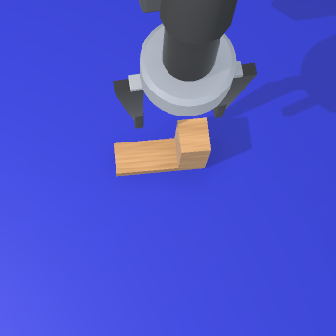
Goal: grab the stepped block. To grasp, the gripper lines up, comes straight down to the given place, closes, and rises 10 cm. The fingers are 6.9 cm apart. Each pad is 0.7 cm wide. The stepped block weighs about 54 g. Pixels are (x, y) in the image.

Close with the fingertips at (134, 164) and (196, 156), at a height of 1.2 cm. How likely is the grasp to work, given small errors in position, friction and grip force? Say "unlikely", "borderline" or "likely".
unlikely
